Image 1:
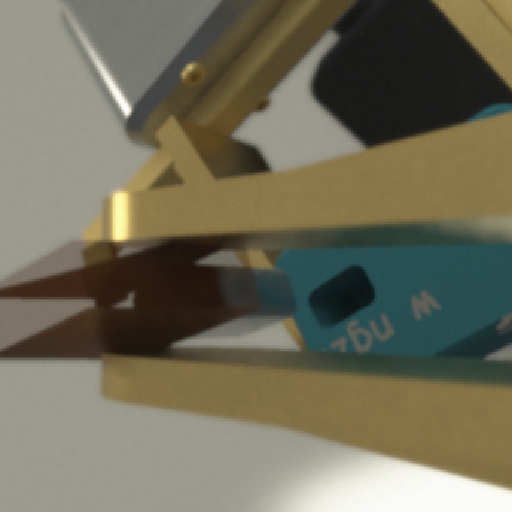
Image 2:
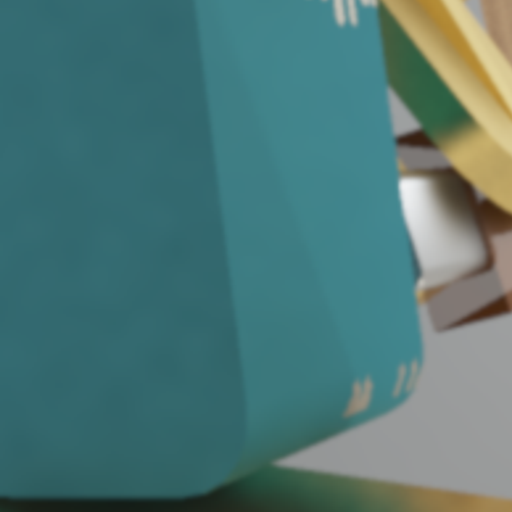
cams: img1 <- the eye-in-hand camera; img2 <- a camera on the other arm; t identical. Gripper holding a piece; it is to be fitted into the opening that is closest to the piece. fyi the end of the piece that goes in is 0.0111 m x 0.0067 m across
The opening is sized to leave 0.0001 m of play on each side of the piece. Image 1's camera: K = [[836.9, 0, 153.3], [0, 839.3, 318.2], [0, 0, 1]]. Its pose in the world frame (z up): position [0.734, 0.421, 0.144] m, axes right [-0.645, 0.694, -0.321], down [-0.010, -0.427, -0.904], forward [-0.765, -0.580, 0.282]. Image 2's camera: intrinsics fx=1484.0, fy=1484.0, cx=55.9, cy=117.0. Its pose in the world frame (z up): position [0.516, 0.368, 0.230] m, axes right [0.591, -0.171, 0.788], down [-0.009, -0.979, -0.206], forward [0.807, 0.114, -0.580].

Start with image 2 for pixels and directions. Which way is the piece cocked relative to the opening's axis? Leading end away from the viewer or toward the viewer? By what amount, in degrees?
0°
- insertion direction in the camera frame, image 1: [0.64, -0.01, 0.77]

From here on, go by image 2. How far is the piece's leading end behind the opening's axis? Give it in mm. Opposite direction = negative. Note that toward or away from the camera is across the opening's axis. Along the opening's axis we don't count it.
1.9
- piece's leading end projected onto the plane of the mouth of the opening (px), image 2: (229, 264)
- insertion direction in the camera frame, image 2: [-0.57, 0.00, -0.82]
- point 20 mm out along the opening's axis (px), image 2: (366, 260)

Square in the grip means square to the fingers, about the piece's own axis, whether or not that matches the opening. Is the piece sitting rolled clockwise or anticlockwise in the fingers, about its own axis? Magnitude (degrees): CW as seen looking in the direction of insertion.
anticlockwise, 20°
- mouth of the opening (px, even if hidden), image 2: (257, 283)
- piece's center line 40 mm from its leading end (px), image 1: (35, 302)

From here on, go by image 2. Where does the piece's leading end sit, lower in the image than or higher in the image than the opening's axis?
higher
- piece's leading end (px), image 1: (260, 303)
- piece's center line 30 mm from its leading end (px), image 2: (488, 217)
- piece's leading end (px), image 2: (376, 237)
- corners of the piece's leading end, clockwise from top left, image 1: (223, 294), (286, 266), (300, 313), (235, 338)

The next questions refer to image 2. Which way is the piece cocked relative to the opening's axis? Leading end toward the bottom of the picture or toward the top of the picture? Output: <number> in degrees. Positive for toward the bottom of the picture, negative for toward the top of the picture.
0
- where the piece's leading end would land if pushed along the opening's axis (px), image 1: (354, 303)
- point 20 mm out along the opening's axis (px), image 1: (275, 296)
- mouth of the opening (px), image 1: (340, 297)

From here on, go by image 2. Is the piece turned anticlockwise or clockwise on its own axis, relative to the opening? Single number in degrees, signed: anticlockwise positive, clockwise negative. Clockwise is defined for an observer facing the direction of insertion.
-10

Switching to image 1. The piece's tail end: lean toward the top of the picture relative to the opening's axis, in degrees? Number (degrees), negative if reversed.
0
